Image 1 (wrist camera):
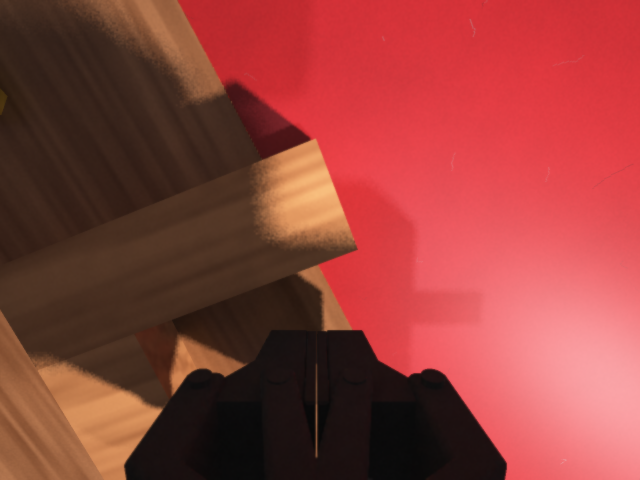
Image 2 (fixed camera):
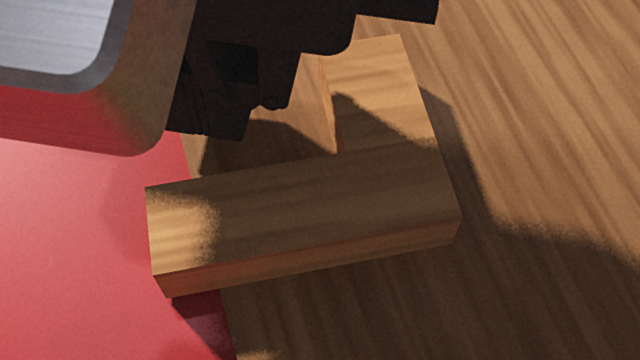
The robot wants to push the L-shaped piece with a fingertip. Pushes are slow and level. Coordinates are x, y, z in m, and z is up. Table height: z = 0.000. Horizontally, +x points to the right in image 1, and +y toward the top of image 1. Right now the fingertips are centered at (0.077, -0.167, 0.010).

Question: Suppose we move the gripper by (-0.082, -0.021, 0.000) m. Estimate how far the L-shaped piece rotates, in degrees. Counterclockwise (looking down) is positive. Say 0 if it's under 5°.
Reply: -55

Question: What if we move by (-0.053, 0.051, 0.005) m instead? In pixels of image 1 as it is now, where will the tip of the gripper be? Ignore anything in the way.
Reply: (73, 173)
